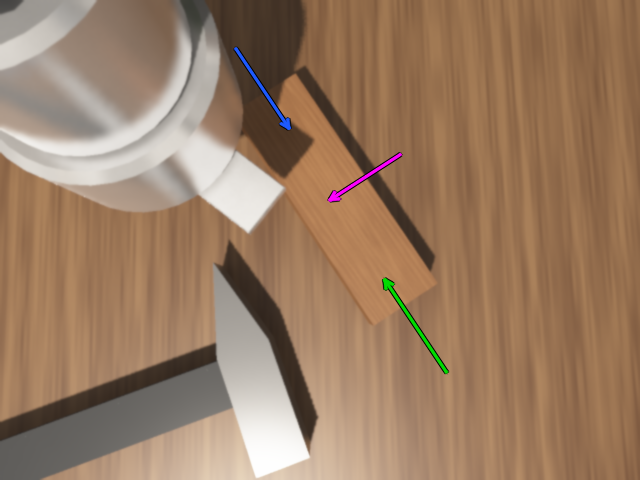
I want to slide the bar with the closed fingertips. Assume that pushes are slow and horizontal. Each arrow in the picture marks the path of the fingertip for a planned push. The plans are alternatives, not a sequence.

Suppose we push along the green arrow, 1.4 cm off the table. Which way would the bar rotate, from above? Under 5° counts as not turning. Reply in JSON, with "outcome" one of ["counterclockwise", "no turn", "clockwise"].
{"outcome": "no turn"}

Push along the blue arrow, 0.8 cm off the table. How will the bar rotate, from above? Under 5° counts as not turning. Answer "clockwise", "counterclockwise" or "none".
none

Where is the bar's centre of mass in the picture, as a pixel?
[333, 201]
